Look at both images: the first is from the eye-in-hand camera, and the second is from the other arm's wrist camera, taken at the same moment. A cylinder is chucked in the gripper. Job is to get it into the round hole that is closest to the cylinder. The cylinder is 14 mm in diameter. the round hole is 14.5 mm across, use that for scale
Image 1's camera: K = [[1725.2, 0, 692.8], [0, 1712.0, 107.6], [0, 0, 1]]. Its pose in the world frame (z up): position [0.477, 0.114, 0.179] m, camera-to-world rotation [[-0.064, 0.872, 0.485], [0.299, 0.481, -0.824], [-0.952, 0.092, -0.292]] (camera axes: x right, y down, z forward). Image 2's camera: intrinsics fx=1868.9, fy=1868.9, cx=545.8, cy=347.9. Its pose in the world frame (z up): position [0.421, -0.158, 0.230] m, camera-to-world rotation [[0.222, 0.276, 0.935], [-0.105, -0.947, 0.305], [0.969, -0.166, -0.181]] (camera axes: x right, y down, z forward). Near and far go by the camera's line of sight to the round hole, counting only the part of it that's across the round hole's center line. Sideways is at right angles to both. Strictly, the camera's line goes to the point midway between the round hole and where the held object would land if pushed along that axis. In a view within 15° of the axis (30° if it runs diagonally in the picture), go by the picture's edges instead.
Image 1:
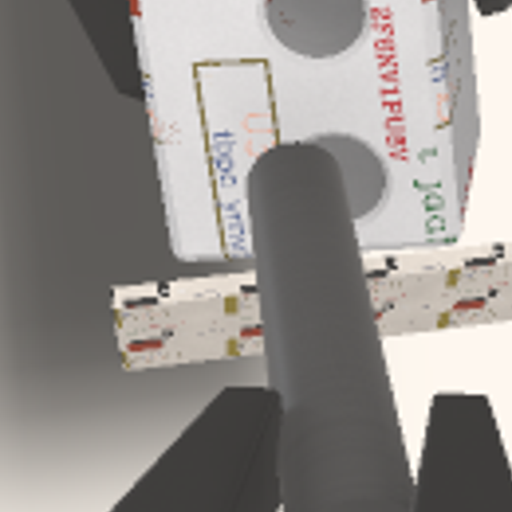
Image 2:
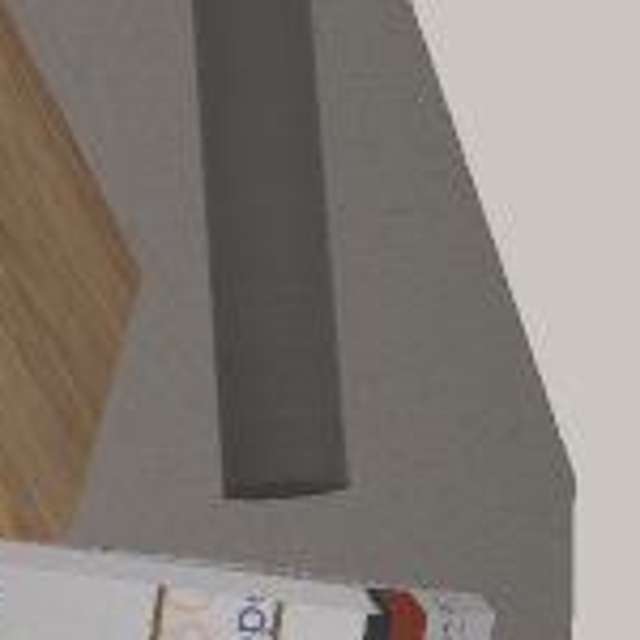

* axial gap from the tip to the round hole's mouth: 8.8 mm
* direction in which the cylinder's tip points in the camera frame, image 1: [-0.28, -0.39, 0.88]
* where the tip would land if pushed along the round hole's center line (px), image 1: (305, 161)
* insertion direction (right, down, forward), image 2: [-0.13, 0.98, -0.12]
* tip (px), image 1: (295, 184)
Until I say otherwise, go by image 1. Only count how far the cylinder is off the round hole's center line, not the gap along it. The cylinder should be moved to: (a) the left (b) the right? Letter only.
b
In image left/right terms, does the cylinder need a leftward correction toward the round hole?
No
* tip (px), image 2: (286, 490)
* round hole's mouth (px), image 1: (336, 181)
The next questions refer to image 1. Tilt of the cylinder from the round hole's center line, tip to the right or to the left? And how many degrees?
13° left
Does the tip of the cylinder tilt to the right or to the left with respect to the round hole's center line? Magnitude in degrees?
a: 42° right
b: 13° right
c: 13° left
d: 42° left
c
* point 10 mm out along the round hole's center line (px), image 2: (260, 477)
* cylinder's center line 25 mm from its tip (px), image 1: (308, 265)
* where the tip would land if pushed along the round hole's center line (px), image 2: (274, 569)
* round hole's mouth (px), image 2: (247, 565)
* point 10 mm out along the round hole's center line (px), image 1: (326, 209)
